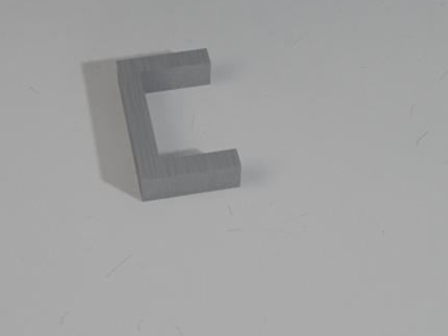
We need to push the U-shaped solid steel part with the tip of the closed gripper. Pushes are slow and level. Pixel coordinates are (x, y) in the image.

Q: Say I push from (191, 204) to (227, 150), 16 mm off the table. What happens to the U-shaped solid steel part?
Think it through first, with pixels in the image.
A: In the image, it goes mostly up.
The center of mass is at (161, 123). Projected to the push's height, it's at (161, 118).
The push's line passes right of the center of mass.
Pushing up, right of the center of mass, turns it counterclockwise.
Answer: It slides, and turns counterclockwise by about 25° (seen from above).
